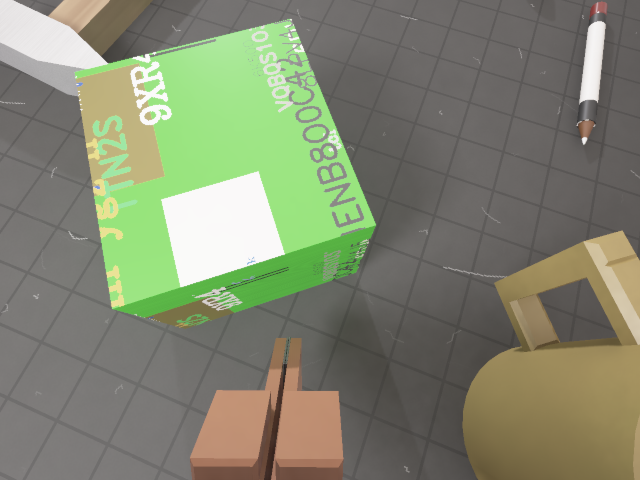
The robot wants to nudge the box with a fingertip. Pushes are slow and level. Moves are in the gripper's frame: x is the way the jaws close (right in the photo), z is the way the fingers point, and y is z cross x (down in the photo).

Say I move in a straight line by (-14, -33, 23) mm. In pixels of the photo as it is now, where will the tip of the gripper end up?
(257, 255)

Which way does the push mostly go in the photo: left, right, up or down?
up

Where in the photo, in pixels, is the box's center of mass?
(234, 185)

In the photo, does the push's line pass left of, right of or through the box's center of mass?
Through it

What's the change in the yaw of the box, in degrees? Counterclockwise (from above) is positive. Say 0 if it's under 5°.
0

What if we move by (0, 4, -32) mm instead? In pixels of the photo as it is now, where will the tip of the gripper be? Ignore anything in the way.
(280, 443)

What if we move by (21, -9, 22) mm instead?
(345, 312)
